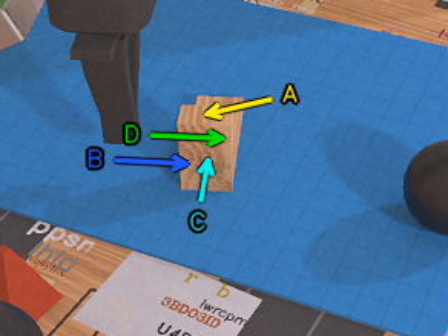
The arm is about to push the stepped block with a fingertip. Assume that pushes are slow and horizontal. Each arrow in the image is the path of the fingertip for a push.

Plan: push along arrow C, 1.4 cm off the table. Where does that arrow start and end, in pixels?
From [201, 200] to [208, 160]

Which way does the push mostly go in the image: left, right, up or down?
up

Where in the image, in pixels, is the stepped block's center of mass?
[210, 142]

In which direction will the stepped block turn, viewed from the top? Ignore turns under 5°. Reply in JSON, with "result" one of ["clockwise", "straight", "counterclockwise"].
{"result": "straight"}
